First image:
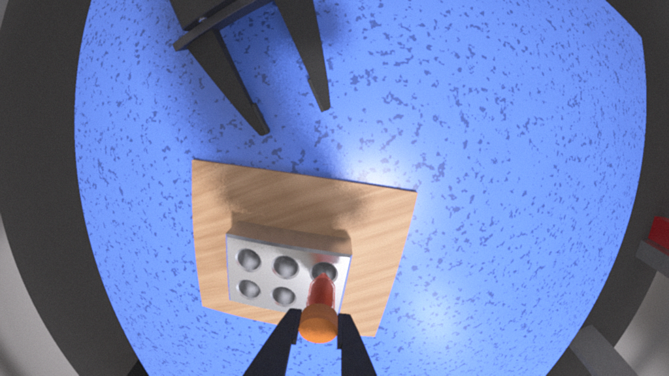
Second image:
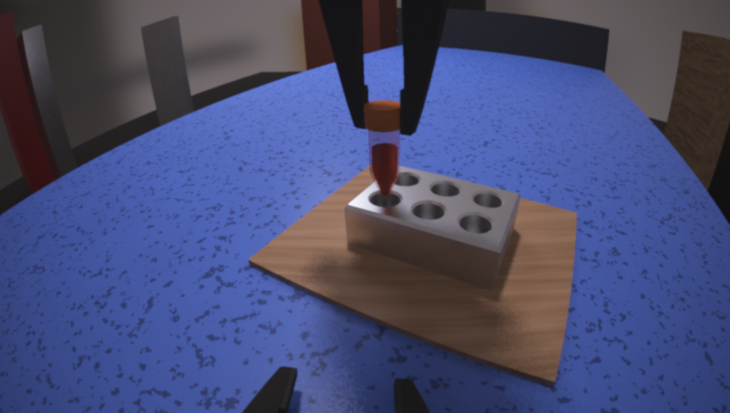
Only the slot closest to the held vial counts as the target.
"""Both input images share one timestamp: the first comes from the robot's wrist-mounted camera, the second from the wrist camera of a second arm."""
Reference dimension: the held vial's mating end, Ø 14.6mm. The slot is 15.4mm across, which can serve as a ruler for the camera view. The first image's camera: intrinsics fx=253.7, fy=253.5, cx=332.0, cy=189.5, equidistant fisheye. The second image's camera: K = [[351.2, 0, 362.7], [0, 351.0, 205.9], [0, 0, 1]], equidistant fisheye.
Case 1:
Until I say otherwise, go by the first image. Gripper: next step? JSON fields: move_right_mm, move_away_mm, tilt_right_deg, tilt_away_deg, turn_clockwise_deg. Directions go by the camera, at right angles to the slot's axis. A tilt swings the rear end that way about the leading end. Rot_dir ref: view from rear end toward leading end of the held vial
{"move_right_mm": 0.0, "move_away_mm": -0.1, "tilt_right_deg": 0, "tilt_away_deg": 0, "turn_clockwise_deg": 0}

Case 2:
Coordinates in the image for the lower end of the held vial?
(323, 275)

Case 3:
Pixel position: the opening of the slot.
(323, 273)

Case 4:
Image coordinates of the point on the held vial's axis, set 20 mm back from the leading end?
(321, 295)

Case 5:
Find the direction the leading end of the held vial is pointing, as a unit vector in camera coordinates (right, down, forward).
[0.02, -0.25, 0.97]

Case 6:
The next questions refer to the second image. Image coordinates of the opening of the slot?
(385, 198)

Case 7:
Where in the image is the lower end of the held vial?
(385, 195)

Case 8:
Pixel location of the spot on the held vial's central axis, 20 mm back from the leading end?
(384, 159)

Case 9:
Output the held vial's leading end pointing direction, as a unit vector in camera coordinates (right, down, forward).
[0.04, 0.85, 0.53]

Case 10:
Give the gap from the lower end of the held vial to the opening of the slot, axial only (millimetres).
1.3

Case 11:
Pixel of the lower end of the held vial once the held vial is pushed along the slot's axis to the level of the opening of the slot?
(385, 197)

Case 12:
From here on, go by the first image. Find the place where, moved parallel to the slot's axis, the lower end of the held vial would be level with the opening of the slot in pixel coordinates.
(323, 274)
